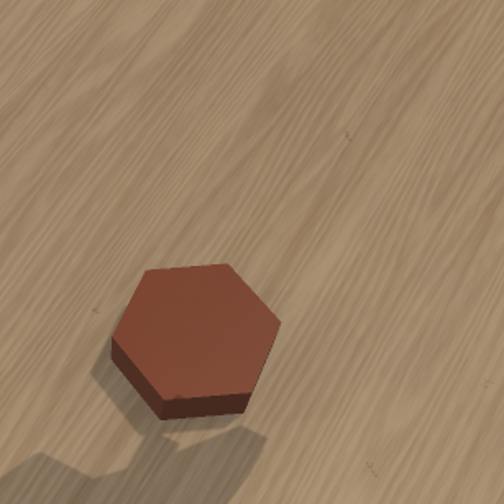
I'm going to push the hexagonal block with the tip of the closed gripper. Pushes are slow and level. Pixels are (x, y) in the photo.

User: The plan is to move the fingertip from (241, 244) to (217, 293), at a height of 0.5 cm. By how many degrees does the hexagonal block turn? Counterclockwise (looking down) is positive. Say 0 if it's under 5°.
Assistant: 0
